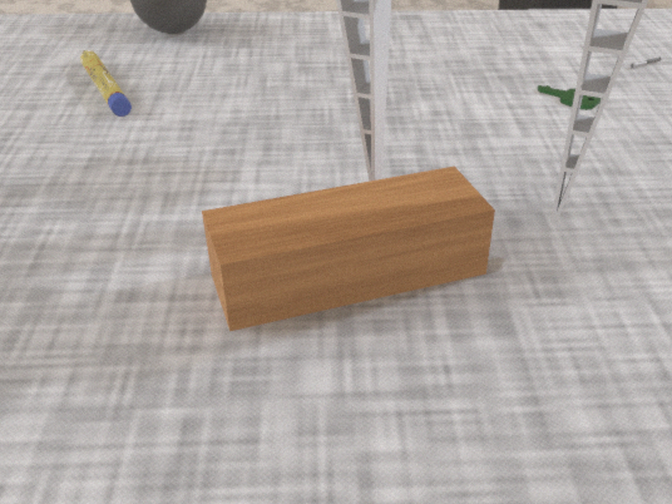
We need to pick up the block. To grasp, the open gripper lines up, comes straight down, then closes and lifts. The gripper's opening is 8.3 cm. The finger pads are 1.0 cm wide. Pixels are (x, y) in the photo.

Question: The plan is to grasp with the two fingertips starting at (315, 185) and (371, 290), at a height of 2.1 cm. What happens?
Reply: It's held firmly, and lifts cleanly.
